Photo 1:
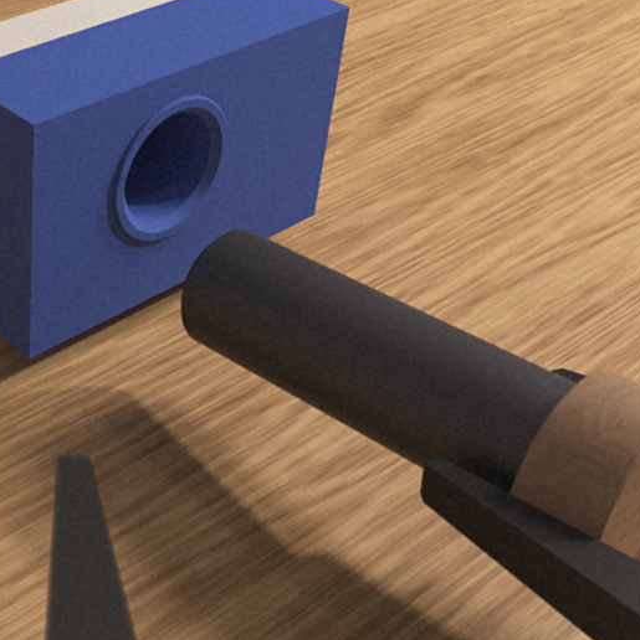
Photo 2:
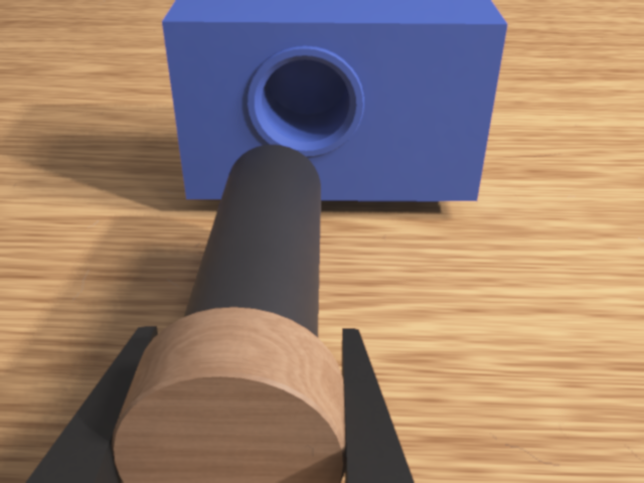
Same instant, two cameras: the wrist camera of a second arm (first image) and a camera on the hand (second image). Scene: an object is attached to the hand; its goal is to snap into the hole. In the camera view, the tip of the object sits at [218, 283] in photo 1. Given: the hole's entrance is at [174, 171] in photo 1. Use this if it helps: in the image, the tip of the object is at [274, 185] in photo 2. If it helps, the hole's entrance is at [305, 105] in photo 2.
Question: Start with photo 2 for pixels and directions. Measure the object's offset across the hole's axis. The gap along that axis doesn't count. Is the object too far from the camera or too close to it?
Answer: Too far from the camera, by 15.1 mm.

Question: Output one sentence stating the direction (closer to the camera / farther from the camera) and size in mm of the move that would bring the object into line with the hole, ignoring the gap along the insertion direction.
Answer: Move it 15.1 mm closer to the camera.

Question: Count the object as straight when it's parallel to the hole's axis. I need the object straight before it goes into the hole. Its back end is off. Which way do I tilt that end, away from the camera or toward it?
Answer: Away from the camera.

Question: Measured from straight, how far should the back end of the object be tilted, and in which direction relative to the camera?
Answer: 6°, away from the camera

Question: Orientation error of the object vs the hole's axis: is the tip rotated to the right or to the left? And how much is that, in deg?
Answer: 1° right

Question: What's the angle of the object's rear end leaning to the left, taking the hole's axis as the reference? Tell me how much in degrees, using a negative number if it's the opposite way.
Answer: 1

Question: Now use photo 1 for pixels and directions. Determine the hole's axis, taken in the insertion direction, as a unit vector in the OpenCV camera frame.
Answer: [-0.67, -0.46, 0.58]

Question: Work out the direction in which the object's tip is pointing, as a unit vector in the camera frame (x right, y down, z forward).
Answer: [-0.67, -0.37, 0.64]

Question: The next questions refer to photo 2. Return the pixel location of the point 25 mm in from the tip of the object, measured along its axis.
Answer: [267, 226]

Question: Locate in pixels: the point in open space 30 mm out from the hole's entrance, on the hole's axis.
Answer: [302, 151]

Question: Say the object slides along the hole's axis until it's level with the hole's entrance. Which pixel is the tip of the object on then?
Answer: [279, 146]

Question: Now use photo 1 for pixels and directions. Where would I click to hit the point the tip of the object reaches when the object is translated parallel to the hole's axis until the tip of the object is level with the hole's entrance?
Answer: [143, 235]

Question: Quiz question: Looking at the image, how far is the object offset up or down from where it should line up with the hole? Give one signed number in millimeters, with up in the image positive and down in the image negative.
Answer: -16.3 mm

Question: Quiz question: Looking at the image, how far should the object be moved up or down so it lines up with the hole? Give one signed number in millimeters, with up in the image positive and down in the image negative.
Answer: +16.3 mm

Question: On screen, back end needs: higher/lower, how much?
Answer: Lower, 5°

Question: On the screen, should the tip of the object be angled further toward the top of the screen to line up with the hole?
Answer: Yes
